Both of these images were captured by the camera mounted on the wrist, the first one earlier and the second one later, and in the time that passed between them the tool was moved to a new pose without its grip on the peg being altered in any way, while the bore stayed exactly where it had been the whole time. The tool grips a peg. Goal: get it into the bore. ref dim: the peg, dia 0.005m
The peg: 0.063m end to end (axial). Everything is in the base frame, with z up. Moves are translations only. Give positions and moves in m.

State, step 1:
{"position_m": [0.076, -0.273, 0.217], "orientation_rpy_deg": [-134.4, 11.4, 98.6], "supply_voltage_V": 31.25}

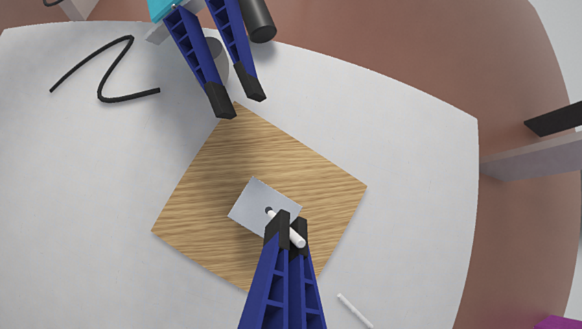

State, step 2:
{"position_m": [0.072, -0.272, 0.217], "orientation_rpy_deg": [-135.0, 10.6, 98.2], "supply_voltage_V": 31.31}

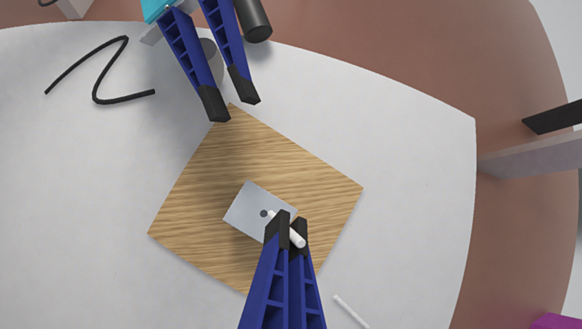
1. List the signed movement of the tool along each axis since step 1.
[-0.004, 0.001, 0.000]
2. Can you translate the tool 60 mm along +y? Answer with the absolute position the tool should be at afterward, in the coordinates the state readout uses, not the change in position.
[0.072, -0.212, 0.217]
